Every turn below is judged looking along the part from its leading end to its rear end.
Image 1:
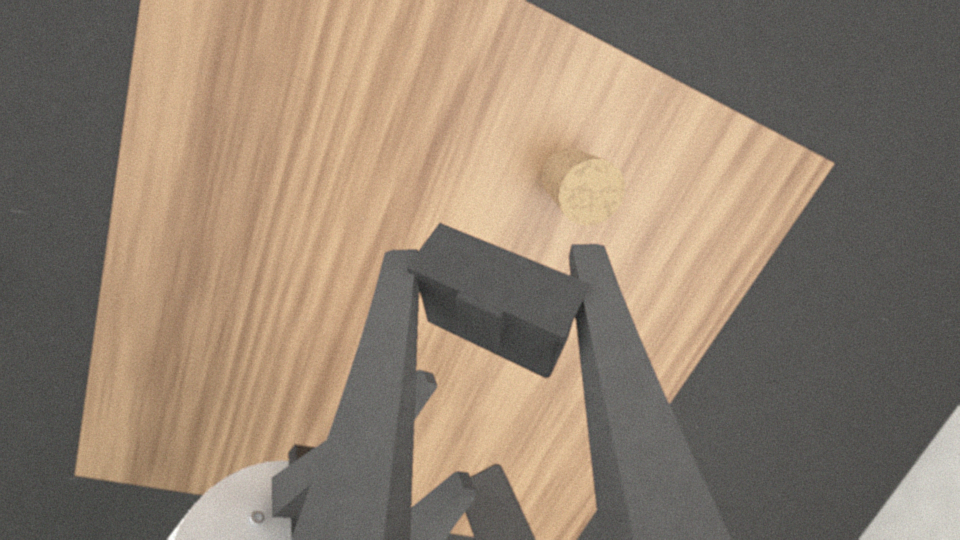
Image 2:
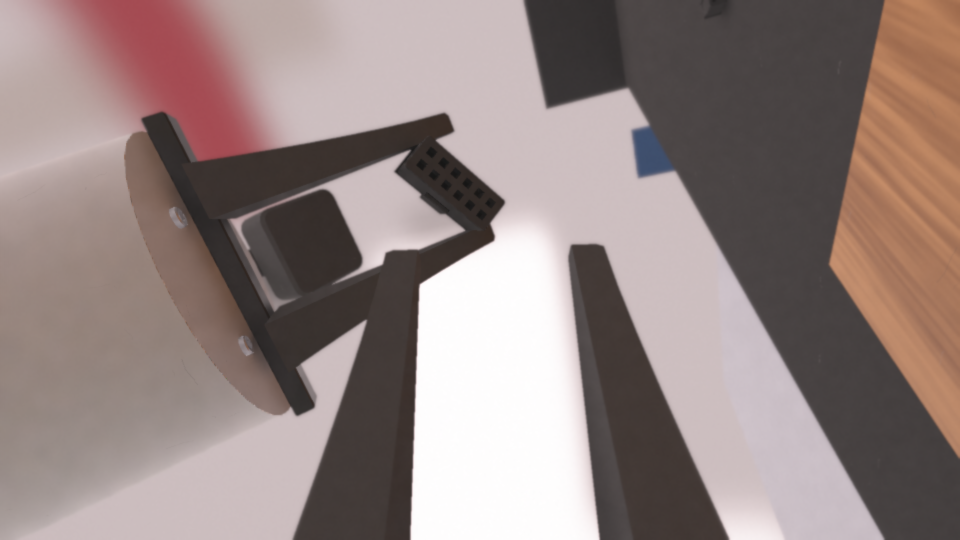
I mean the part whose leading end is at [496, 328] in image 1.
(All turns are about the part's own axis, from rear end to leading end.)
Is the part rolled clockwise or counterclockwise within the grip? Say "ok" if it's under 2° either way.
Counterclockwise

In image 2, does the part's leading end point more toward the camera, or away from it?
Toward

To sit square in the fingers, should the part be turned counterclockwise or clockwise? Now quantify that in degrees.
Clockwise, 29°
